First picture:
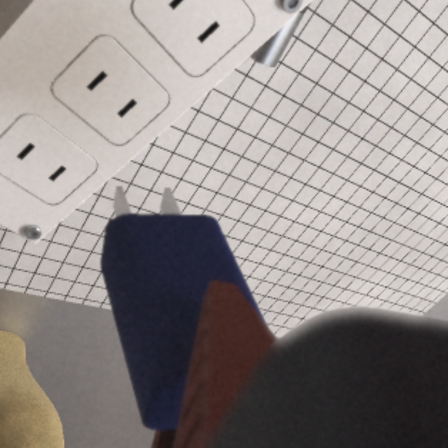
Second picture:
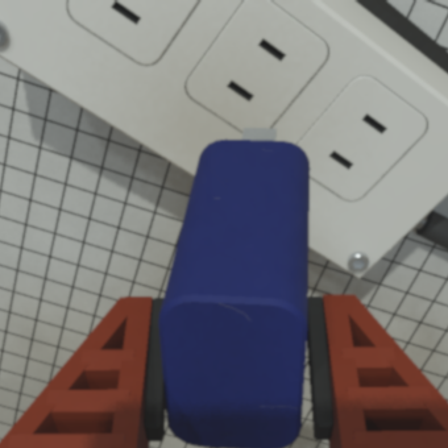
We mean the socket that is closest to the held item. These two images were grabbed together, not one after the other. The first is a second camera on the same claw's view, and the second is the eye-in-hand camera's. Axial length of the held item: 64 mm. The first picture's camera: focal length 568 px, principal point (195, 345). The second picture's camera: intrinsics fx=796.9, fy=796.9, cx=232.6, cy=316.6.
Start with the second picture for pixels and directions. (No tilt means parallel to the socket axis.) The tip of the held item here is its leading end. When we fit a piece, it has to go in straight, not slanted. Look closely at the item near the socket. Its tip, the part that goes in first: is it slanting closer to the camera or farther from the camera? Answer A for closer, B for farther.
B
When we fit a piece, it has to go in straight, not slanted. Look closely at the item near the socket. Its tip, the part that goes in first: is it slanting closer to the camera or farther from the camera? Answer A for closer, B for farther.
B
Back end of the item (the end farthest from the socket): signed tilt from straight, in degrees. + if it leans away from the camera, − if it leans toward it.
-3°
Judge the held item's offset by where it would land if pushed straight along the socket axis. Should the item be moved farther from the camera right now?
Yes
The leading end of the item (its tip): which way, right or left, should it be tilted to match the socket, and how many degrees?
Left, 4°
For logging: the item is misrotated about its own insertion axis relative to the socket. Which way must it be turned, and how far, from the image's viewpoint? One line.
clockwise 36 degrees
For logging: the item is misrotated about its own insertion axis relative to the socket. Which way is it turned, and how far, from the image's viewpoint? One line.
counterclockwise 36 degrees
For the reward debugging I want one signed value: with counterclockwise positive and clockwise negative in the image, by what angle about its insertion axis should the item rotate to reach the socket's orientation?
-36°
